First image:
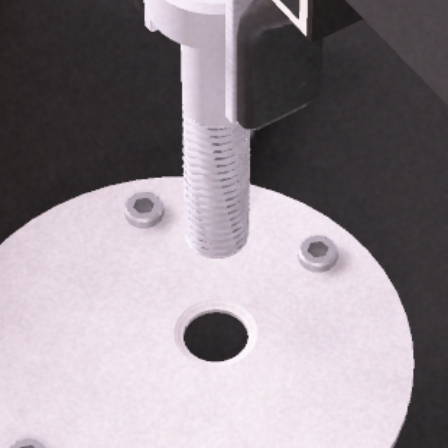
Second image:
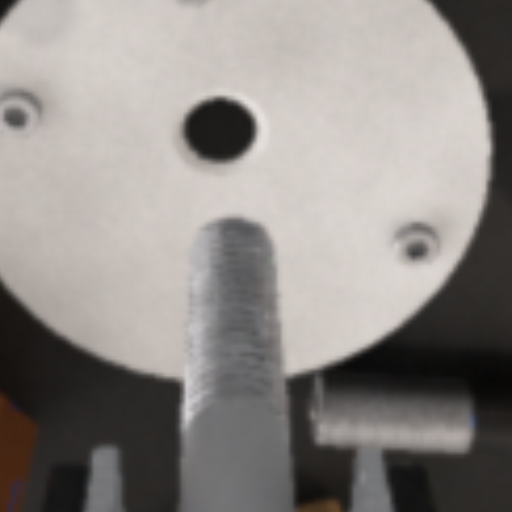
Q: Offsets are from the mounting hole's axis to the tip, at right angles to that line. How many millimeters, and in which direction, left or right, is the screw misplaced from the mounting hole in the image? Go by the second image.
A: 1.6 mm, right
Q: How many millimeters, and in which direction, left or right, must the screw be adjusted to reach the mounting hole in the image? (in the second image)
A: 1.6 mm, left
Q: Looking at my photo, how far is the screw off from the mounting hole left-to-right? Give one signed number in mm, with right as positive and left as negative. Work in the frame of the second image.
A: +1.6 mm
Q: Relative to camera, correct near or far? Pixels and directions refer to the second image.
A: Near
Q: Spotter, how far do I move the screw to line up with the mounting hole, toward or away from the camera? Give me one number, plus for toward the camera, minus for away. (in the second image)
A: +0.7 mm
